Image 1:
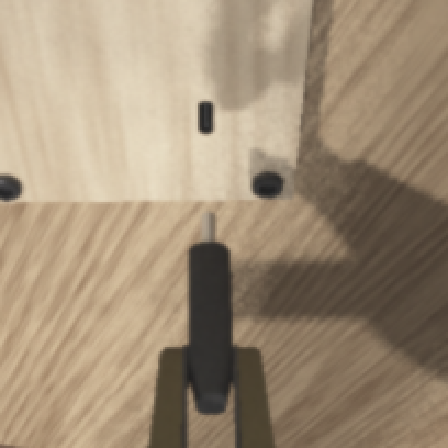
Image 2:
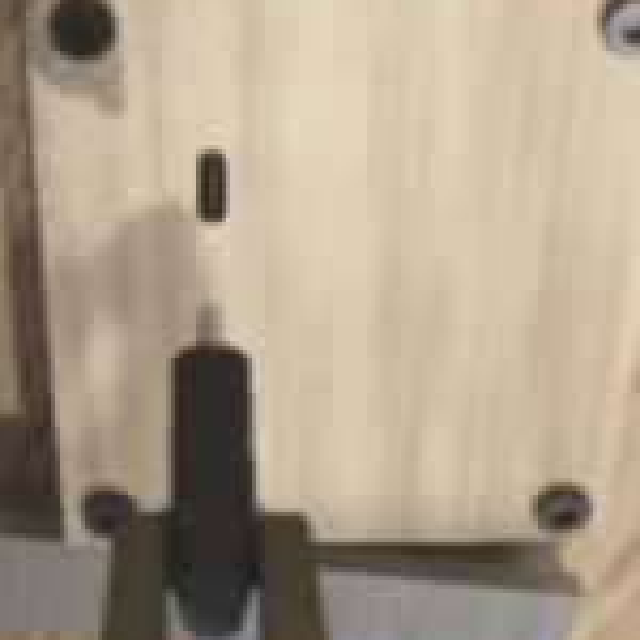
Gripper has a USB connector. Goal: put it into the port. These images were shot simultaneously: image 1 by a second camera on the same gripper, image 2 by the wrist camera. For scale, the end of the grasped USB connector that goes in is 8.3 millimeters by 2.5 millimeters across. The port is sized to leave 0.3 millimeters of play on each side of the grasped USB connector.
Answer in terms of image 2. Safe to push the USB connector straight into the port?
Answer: Yes. It's lined up and straight, so push it straight in.
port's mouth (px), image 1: [205, 118]
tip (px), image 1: [208, 226]
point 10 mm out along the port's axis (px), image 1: [206, 159]
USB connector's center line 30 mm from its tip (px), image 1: [210, 381]
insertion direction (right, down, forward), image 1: [-0.01, -0.84, 0.55]
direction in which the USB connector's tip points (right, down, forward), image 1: [-0.02, -0.83, 0.55]
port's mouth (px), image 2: [212, 187]
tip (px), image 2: [211, 338]
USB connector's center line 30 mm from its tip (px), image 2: [213, 572]
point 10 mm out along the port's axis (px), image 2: [212, 243]
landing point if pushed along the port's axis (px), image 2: [209, 187]
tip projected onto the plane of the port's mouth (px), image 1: [207, 117]
